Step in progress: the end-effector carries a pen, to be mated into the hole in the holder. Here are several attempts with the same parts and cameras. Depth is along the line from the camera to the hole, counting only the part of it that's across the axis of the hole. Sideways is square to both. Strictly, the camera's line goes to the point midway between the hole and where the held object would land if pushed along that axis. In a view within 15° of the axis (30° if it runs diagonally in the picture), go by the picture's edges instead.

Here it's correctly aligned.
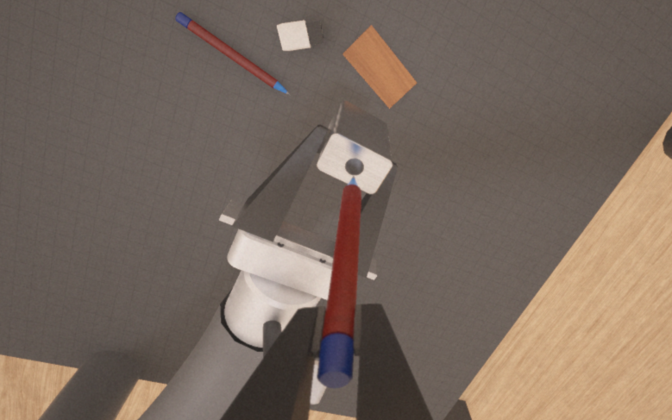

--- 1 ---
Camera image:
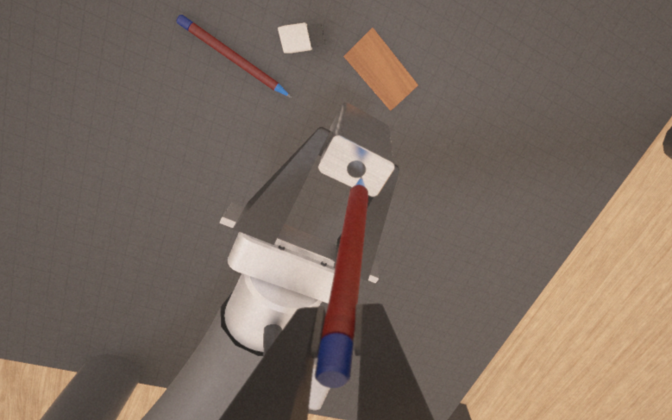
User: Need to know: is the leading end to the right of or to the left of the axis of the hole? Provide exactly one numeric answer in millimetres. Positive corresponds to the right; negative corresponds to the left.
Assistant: 3
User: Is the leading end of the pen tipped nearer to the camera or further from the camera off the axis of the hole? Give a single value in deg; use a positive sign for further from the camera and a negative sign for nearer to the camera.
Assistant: 0
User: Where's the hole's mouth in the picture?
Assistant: x=356, y=169
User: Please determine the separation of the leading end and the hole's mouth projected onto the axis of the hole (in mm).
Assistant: 11 mm

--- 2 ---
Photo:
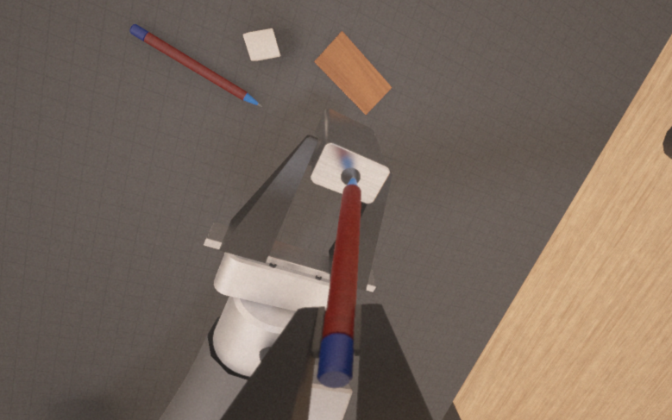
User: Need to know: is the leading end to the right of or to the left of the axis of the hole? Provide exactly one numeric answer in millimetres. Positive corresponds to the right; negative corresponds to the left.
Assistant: 2
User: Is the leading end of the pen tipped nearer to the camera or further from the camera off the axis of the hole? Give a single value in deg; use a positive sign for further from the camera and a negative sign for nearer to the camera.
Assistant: 0
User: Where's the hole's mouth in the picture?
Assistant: x=350, y=176
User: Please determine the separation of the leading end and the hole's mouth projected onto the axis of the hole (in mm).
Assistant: 1 mm

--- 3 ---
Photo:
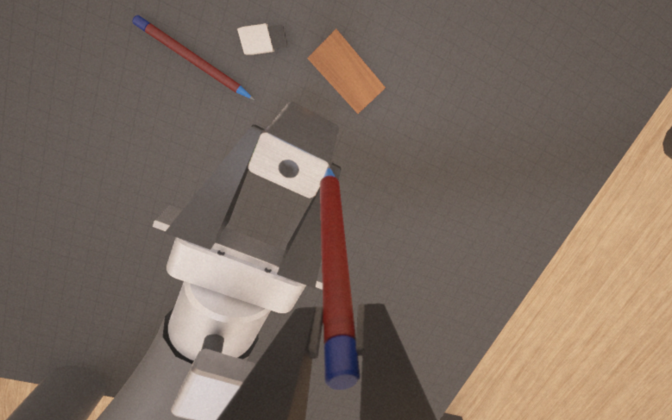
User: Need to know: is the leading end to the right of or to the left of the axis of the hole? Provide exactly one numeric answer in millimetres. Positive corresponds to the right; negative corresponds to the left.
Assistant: 20
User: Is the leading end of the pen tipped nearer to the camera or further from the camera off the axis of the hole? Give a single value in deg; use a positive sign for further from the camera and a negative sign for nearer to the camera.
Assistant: -2
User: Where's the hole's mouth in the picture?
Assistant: x=288, y=168
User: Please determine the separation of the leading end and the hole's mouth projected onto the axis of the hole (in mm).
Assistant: 3 mm

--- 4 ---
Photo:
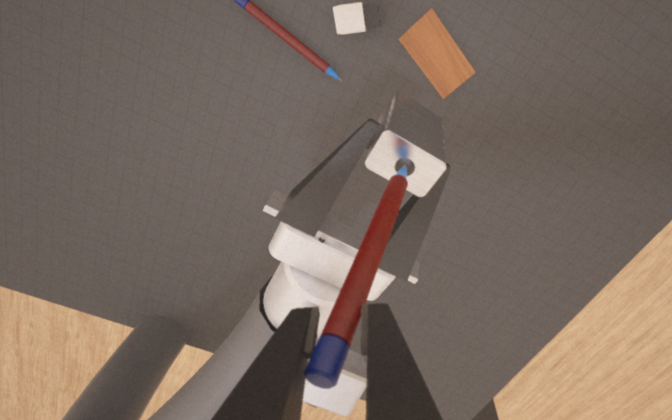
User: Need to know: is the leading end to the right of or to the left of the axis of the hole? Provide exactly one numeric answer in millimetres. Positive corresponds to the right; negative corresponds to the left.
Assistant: 0
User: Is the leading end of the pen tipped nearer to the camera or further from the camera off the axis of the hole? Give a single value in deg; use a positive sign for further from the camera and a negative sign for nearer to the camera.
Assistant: -3
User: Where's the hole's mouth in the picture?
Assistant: x=404, y=167
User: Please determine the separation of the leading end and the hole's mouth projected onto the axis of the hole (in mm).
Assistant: 0 mm

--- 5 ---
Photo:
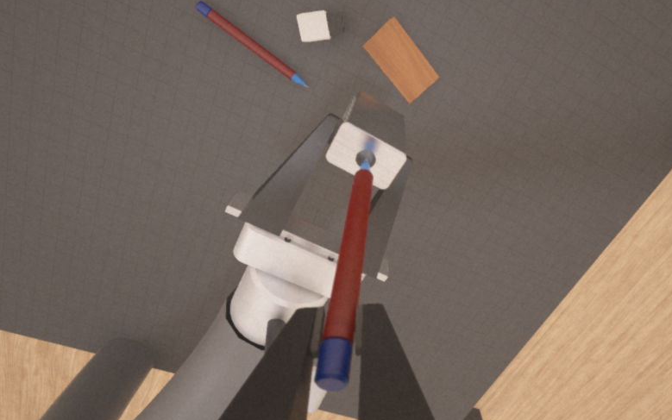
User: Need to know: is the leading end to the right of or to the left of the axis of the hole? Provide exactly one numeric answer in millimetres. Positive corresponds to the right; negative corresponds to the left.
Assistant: 1
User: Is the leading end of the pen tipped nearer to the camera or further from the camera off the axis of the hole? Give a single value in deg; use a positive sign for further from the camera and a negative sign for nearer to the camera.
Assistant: -7
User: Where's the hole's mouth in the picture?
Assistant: x=365, y=159
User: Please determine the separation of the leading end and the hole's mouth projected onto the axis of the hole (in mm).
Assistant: 2 mm

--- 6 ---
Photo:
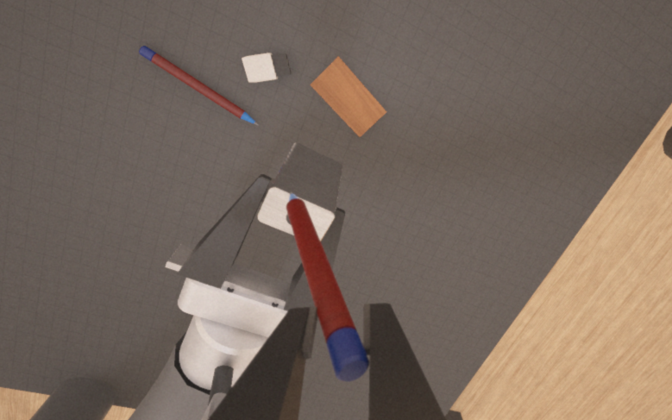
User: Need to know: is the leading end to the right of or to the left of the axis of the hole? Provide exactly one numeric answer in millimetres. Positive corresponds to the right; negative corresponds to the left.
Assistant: -8
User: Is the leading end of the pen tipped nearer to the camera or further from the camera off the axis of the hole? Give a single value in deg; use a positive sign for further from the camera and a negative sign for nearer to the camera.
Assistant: 11
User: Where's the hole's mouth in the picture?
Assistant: x=295, y=218
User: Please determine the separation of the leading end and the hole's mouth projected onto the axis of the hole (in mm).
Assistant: 1 mm

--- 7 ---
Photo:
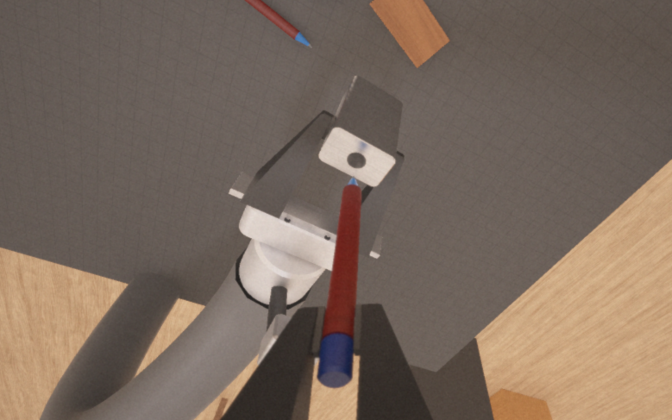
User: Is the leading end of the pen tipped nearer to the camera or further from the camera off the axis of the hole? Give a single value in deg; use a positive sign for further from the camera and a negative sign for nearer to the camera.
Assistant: 13
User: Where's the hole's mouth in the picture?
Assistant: x=356, y=160
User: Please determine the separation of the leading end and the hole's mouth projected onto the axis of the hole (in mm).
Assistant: 10 mm
